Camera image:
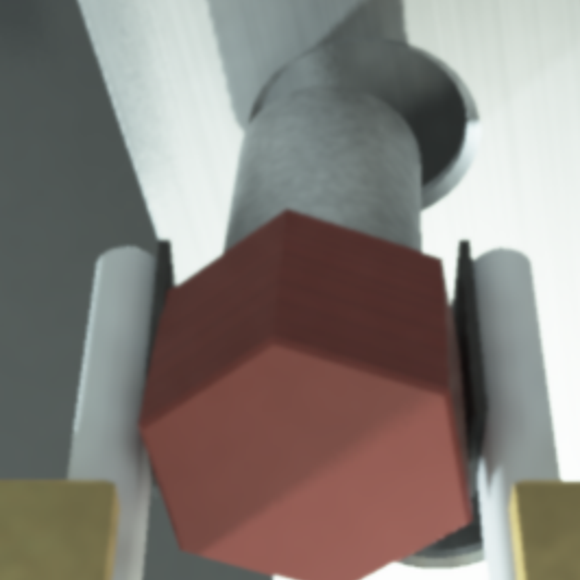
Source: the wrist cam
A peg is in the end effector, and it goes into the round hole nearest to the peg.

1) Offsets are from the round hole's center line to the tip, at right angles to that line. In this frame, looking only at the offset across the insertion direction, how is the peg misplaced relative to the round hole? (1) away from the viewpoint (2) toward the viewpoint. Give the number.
1

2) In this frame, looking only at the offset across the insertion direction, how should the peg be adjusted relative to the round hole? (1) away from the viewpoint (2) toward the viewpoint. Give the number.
2

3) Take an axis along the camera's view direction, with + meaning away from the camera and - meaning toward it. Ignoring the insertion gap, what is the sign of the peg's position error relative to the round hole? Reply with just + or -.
+

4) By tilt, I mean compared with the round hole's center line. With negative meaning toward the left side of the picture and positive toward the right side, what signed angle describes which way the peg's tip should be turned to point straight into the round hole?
-2°

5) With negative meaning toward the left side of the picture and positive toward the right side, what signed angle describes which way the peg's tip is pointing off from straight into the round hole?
+2°

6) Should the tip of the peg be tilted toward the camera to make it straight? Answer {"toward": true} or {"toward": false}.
{"toward": true}

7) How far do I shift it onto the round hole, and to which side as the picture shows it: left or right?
4.0 mm to the right
